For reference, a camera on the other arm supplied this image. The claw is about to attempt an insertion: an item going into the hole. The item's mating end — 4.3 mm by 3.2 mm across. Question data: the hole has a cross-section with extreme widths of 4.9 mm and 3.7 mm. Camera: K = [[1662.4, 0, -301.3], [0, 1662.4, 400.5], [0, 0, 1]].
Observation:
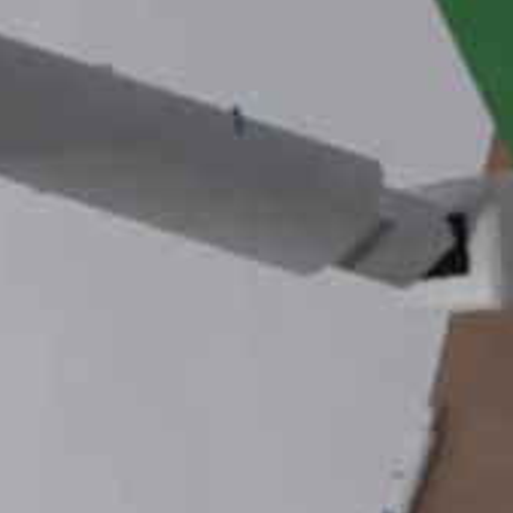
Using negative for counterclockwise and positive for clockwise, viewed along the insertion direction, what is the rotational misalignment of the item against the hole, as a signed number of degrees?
-37.5°
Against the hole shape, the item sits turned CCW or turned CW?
CCW
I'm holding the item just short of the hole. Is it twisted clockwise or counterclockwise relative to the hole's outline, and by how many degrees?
Counterclockwise, 37.5 degrees.
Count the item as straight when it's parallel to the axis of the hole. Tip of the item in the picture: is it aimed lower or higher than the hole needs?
lower
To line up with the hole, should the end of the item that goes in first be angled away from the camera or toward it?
away
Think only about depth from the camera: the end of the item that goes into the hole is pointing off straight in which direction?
Toward the camera
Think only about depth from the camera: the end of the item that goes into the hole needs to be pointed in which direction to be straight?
Away from the camera
